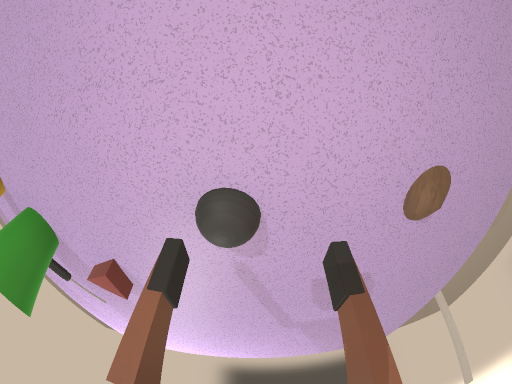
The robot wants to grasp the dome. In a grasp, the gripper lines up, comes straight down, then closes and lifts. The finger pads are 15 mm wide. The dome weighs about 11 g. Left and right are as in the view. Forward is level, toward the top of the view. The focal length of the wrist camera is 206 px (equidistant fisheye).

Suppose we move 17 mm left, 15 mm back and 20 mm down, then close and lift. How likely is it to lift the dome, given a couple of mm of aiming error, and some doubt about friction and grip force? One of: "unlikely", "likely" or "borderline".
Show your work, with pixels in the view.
Open fingertips: [175, 239] and [286, 243]
Their height above the table: 13 mm
Way in: clear.
The fingers overlap it by 7 mm from their tips.
They meet a corner or a slope.
That's too steep for friction to hold.
Answer: unlikely

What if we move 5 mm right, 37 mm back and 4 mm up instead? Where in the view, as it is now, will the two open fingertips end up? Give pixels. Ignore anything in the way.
[207, 291] and [319, 292]
